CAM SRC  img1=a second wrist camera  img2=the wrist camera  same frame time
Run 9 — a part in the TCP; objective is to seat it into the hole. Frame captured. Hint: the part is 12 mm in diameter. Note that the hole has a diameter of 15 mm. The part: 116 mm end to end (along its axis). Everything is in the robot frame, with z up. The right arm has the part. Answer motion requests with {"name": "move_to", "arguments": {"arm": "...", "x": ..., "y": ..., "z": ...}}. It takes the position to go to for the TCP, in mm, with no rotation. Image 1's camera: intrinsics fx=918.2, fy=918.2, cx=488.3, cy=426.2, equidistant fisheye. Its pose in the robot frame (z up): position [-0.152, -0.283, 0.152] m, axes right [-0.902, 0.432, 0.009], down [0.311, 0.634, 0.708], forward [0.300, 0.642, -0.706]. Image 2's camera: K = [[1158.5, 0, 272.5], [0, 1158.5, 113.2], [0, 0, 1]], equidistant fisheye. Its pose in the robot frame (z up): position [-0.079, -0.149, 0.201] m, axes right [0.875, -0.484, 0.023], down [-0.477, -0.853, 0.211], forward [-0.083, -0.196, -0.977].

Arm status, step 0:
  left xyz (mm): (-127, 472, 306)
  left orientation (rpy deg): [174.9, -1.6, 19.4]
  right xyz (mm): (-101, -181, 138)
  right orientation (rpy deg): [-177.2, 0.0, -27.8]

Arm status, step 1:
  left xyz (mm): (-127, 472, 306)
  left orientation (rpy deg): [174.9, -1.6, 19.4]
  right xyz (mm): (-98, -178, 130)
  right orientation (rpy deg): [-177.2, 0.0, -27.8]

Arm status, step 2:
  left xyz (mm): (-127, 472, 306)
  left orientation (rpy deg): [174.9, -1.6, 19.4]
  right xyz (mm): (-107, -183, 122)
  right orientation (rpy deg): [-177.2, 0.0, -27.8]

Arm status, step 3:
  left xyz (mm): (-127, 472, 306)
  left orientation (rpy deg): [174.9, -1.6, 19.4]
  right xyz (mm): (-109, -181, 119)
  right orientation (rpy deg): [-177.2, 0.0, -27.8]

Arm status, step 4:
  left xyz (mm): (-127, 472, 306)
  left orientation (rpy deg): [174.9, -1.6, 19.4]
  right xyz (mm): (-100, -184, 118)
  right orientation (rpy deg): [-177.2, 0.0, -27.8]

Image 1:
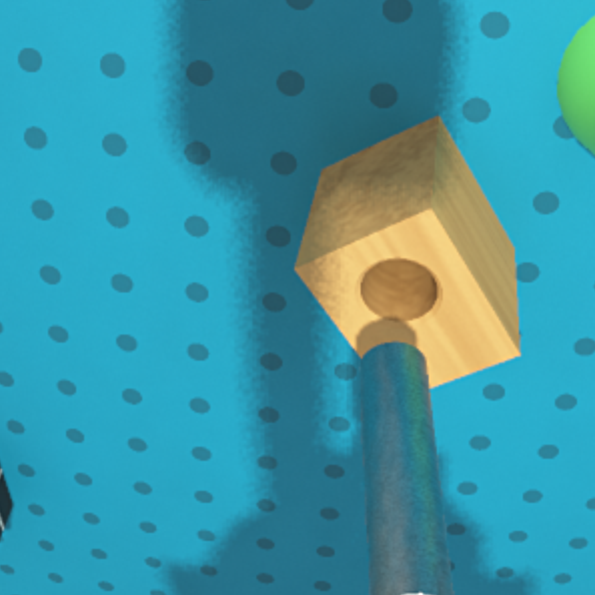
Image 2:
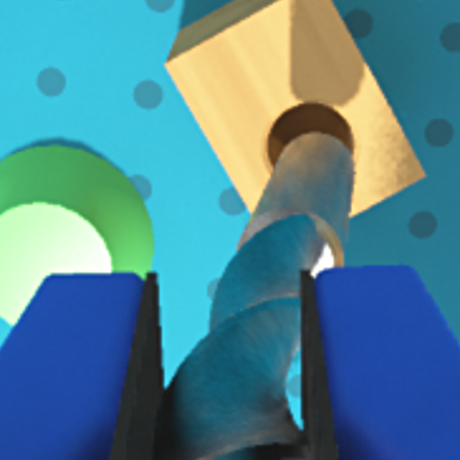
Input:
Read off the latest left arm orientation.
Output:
[174.9, -1.6, 19.4]
